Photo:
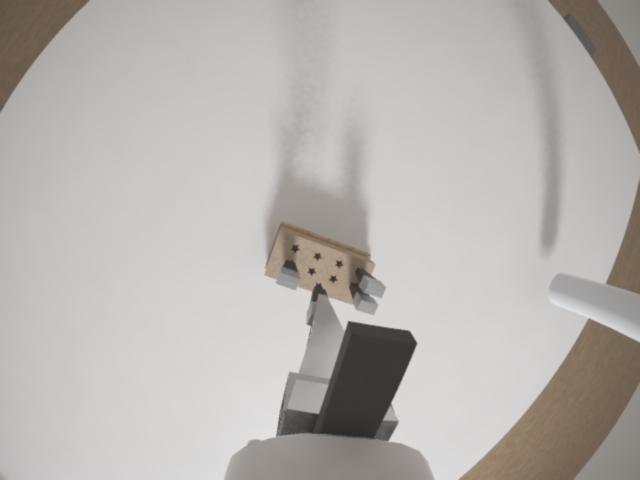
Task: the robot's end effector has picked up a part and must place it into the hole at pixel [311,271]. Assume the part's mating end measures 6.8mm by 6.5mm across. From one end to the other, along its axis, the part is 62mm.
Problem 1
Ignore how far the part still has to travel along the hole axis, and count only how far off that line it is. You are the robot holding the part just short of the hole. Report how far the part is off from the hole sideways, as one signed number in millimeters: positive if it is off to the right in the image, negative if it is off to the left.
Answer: +3.0 mm
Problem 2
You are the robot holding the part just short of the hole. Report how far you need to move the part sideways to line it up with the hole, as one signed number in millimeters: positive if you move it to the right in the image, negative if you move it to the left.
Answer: -3.0 mm
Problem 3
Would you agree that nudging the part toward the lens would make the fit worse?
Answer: No
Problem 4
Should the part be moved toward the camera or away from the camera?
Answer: toward the camera
